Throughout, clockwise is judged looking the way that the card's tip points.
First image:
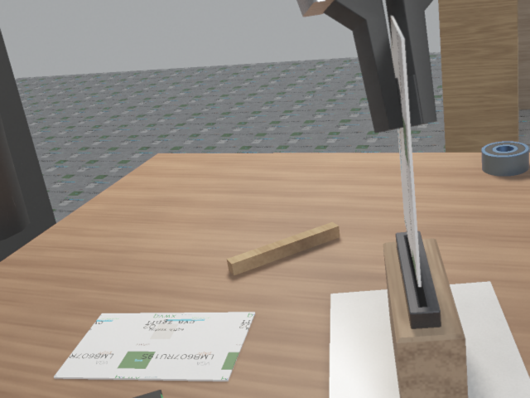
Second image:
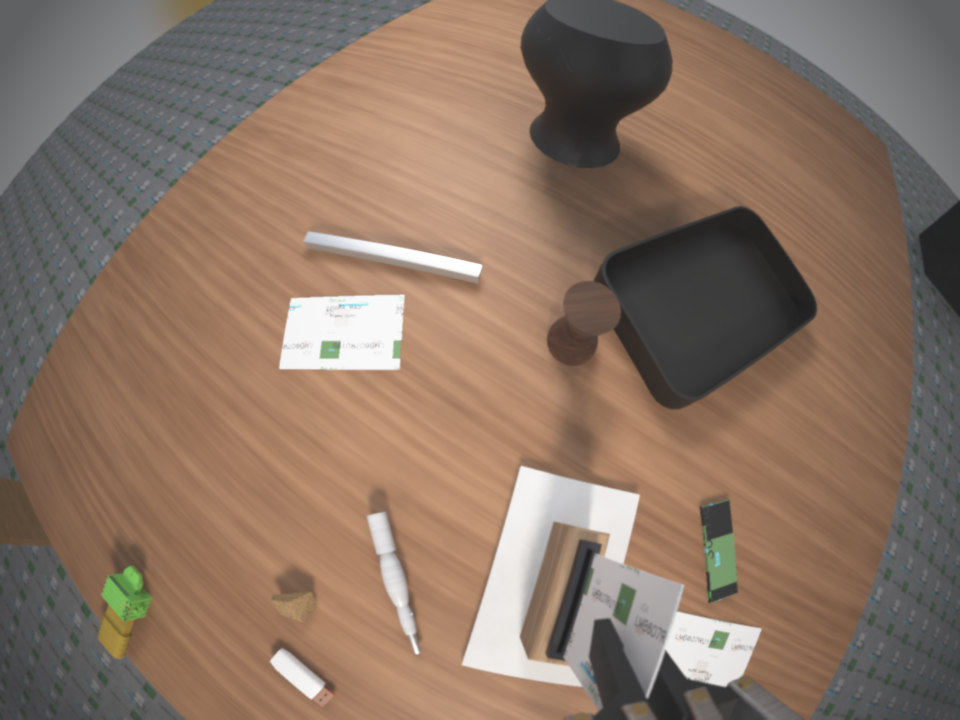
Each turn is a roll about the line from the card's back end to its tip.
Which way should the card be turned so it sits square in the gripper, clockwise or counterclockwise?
Counterclockwise
